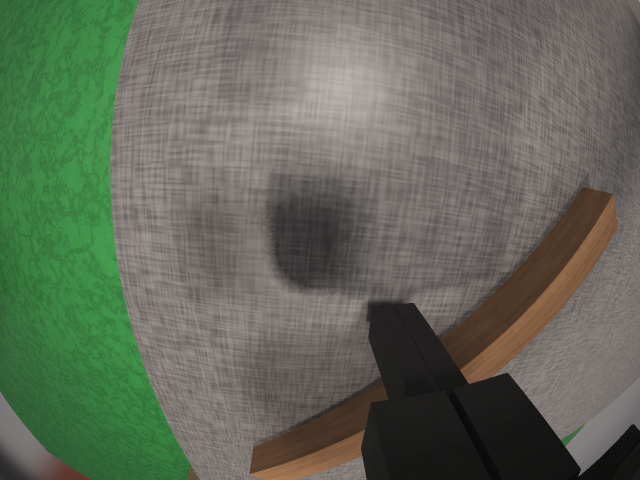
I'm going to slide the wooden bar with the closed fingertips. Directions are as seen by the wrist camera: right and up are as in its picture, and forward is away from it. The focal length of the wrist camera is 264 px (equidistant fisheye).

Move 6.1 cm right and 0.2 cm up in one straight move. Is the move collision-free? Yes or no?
No

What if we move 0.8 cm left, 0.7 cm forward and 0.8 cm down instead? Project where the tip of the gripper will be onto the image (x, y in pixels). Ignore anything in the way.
(369, 333)

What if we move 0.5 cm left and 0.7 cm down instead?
(377, 336)

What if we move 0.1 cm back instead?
(391, 321)
